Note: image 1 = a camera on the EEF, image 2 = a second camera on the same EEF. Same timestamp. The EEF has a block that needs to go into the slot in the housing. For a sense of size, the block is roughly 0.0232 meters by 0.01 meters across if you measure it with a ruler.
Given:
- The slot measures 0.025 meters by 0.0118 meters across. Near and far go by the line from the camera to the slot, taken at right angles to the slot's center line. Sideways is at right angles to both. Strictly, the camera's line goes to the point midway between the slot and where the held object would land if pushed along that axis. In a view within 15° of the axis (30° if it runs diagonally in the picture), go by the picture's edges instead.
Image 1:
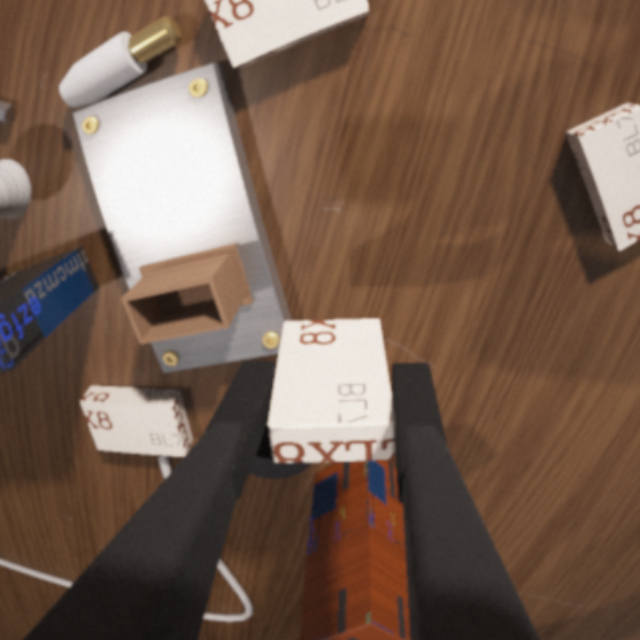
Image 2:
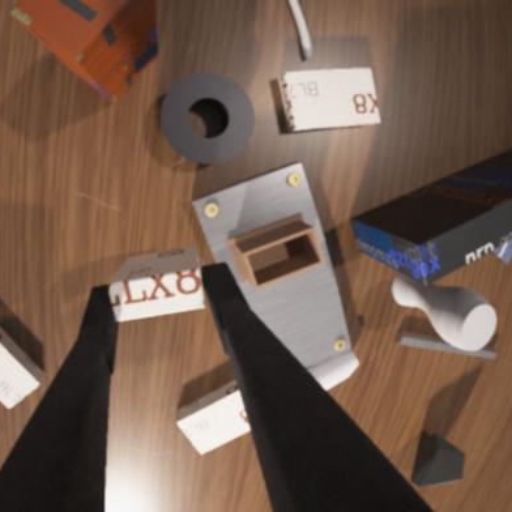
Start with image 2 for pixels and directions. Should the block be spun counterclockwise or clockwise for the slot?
Counterclockwise

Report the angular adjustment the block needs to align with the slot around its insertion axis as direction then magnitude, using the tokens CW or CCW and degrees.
CCW 11.6

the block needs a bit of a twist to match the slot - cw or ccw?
ccw

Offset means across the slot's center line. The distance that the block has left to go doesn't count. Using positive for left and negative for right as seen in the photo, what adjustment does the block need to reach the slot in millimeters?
-36.7 mm

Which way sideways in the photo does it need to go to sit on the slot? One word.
right

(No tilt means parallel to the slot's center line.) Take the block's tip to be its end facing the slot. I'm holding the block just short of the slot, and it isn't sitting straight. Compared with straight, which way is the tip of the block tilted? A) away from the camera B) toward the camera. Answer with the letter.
A

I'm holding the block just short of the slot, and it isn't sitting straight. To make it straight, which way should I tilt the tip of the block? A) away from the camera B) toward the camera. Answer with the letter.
B
